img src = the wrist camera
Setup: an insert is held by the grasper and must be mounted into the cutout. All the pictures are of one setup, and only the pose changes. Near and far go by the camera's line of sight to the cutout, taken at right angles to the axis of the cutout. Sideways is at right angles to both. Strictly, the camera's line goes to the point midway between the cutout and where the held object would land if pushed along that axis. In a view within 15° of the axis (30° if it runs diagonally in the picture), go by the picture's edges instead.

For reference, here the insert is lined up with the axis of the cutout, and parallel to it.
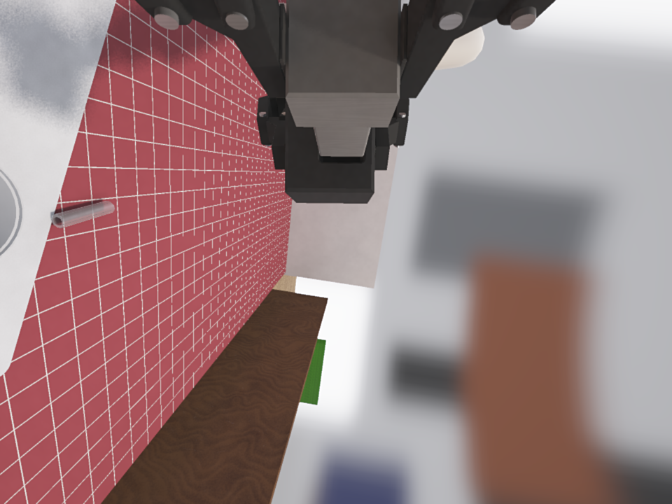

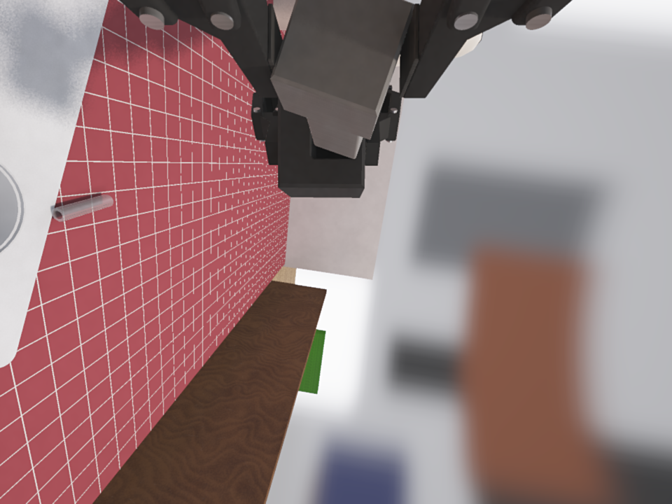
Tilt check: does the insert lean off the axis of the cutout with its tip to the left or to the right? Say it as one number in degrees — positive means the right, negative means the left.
0
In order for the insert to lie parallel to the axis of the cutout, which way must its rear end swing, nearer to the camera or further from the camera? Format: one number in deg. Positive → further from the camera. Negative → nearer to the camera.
0
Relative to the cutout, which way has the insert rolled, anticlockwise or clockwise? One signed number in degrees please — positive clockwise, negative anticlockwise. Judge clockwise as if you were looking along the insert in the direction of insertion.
19

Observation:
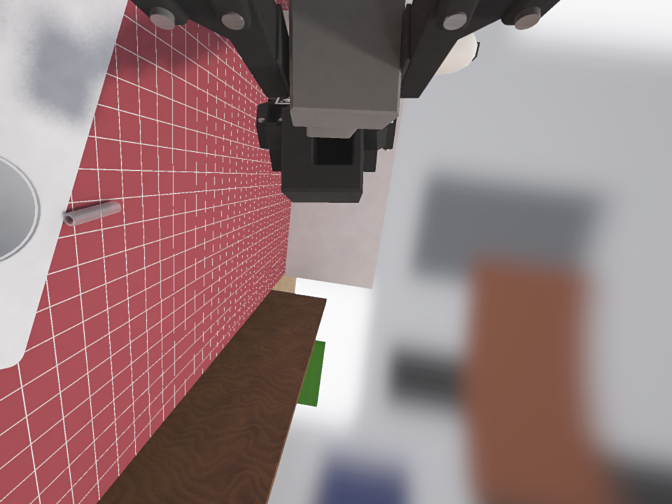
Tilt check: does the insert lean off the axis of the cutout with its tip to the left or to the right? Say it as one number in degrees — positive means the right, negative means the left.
-5
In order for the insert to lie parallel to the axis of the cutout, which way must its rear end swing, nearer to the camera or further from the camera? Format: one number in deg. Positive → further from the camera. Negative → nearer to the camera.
11
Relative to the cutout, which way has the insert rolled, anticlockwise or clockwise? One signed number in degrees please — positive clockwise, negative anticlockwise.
0

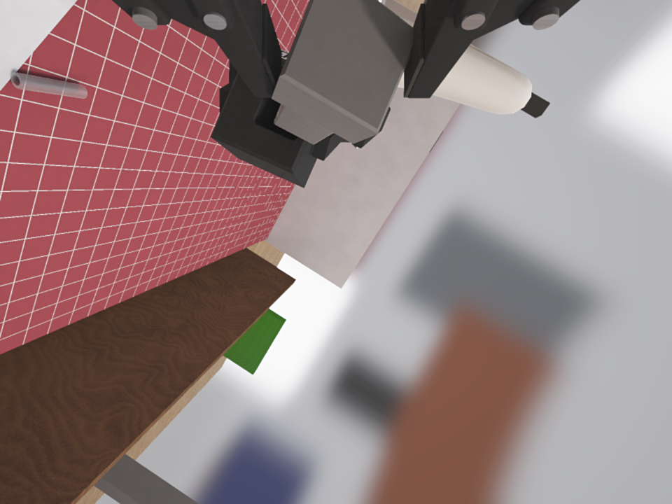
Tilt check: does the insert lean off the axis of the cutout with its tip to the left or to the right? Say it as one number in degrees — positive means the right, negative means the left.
-14
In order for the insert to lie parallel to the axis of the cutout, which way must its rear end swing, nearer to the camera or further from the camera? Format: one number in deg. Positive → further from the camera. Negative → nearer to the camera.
16
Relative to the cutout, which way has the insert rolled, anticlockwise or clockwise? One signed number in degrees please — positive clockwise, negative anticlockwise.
-1

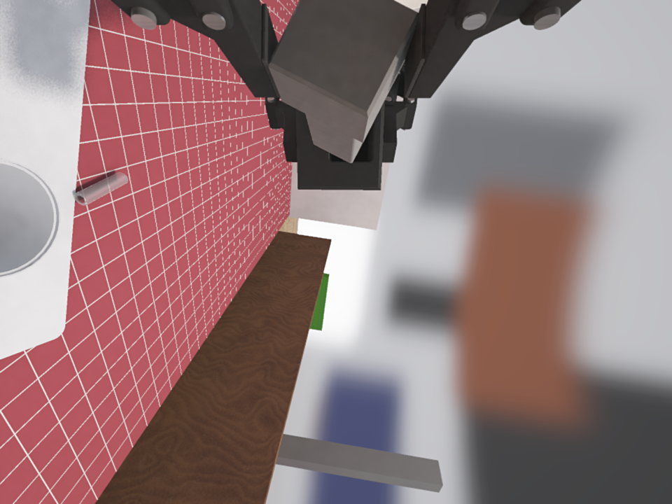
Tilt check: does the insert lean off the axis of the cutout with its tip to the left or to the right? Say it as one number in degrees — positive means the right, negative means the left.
0
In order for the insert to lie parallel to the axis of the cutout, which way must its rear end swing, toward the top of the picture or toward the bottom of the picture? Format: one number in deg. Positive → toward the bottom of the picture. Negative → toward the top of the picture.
13
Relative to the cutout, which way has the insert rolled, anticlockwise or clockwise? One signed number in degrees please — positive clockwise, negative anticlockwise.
27

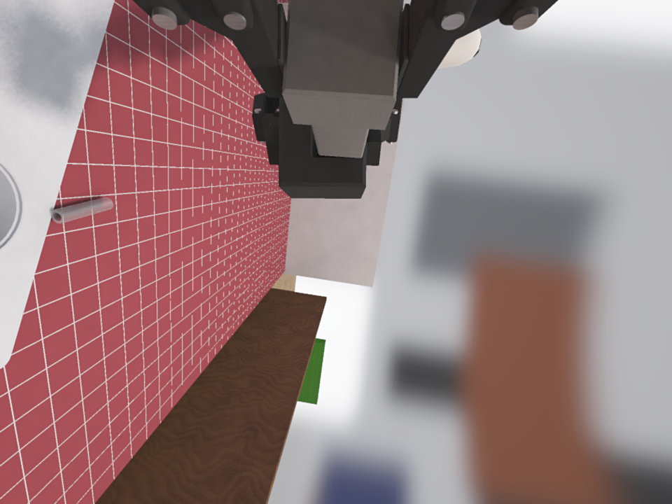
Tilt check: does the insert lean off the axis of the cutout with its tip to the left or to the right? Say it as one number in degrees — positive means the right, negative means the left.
0
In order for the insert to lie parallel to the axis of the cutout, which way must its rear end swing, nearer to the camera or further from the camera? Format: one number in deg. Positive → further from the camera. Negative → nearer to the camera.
0
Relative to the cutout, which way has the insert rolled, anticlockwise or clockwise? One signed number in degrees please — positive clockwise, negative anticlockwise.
4

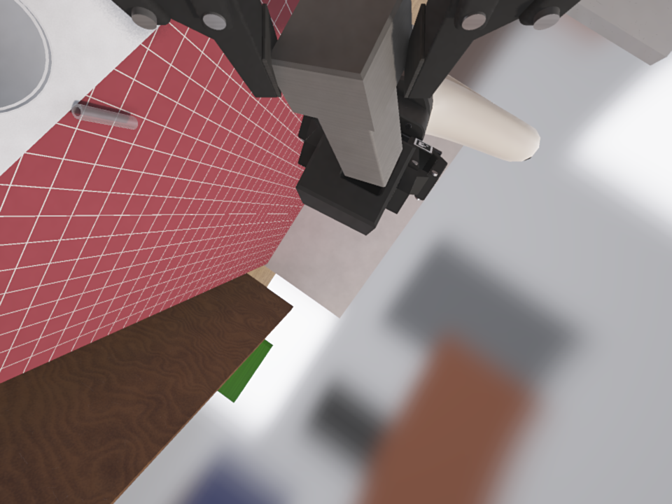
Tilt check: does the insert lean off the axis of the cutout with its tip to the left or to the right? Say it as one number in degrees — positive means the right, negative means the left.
20
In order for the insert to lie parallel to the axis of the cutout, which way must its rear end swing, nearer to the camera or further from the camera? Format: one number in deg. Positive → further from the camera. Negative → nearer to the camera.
-6
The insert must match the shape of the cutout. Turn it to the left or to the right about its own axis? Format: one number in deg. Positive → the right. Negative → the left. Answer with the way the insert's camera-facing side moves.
-3

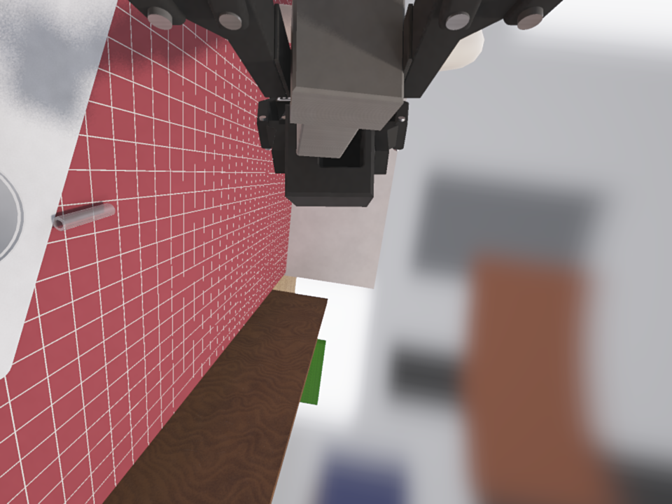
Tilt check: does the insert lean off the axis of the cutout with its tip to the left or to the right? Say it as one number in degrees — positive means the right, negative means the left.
-11
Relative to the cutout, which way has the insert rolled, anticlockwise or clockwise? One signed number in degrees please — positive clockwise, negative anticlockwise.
0
